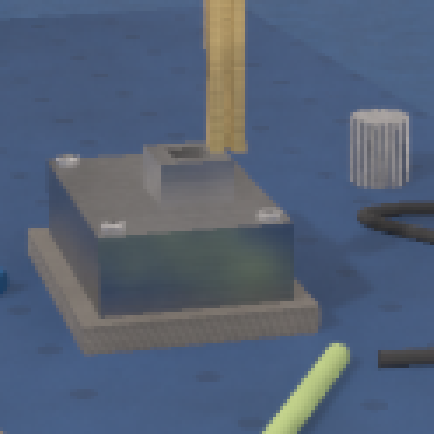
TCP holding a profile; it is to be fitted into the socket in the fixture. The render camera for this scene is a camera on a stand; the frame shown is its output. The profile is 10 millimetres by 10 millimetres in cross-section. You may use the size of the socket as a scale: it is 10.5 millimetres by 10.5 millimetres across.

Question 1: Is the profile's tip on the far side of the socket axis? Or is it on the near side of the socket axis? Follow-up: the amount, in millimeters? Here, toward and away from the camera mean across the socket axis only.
Unclear from this view: probably between 18.0 mm to the near side and 2.0 mm to the near side. I'd look again from closer, or from another side.

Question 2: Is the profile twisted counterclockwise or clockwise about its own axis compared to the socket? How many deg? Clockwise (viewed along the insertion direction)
Unclear from this view: somewhere between 16° clockwise and 30° counterclockwise. I'd look again from closer, or from another side.

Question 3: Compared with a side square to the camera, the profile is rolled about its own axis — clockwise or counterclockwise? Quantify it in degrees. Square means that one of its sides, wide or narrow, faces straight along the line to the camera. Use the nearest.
Unclear from this view: somewhere between 20° clockwise and 26° counterclockwise. I'd look again from closer, or from another side.

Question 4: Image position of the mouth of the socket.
[188, 152]

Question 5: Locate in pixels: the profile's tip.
[226, 147]

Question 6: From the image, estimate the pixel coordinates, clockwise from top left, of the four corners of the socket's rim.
[166, 148], [201, 146], [210, 156], [174, 158]

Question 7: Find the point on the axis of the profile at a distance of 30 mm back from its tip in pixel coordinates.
[225, 43]

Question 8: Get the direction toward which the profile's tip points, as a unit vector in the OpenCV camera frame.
[-0.03, 0.94, 0.35]

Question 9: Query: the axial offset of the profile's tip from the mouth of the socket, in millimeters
3.9 mm

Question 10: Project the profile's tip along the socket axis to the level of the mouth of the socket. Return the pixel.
[226, 160]
